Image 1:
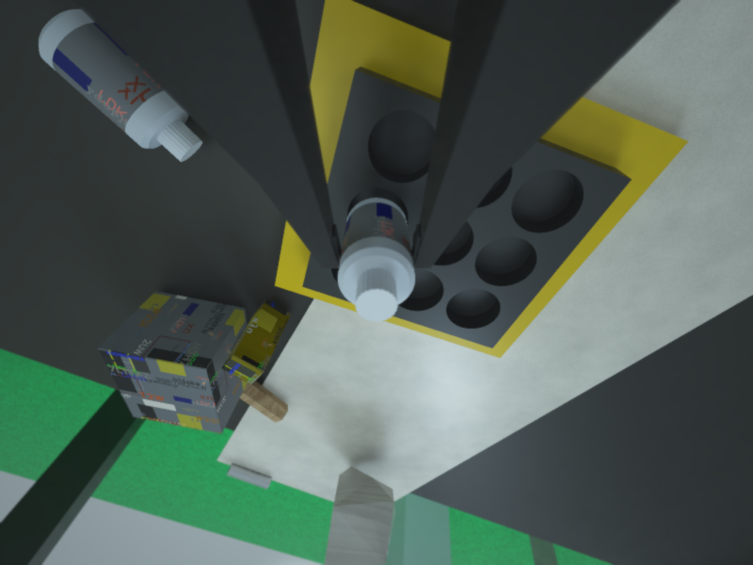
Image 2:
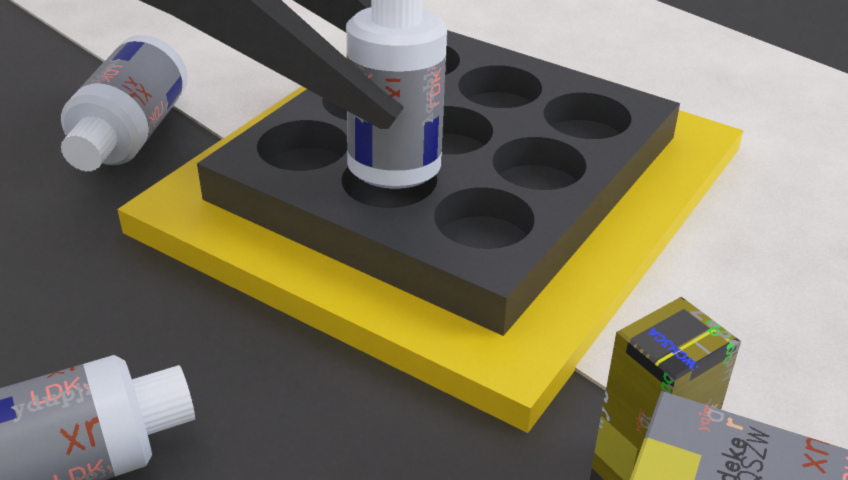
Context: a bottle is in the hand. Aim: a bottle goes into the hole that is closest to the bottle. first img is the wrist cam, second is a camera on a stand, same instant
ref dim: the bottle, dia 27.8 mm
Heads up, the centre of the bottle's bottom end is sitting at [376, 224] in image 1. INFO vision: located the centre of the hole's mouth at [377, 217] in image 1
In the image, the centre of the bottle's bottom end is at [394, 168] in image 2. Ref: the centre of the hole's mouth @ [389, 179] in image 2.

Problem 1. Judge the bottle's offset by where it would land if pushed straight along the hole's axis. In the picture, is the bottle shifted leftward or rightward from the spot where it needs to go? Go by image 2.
It's shifted rightward.
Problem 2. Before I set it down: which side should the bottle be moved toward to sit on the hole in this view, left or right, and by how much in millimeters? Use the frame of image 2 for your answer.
Left, 1.5 millimeters
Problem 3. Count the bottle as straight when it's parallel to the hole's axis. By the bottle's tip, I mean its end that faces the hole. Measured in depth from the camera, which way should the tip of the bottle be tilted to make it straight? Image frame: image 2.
Away from the camera
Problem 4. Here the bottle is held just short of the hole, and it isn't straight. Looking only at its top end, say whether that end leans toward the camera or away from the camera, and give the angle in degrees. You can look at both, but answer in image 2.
Away from the camera, 6°
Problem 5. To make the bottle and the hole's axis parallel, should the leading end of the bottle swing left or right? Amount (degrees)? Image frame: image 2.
Right, 1 degree
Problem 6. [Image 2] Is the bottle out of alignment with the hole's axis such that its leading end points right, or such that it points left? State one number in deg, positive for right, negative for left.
-1
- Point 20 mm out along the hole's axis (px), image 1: [372, 238]
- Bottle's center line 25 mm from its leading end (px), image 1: [376, 252]
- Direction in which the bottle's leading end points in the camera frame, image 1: [0.00, -0.59, 0.81]
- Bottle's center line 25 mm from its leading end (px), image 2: [395, 91]
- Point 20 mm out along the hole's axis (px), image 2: [388, 122]
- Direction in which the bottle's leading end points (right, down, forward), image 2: [-0.03, 0.84, 0.54]
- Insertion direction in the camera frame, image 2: [-0.01, 0.78, 0.63]
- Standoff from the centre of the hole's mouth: 4.1 mm
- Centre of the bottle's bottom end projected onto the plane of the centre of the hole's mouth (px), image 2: [394, 179]
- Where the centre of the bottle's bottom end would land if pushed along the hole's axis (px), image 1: [377, 220]
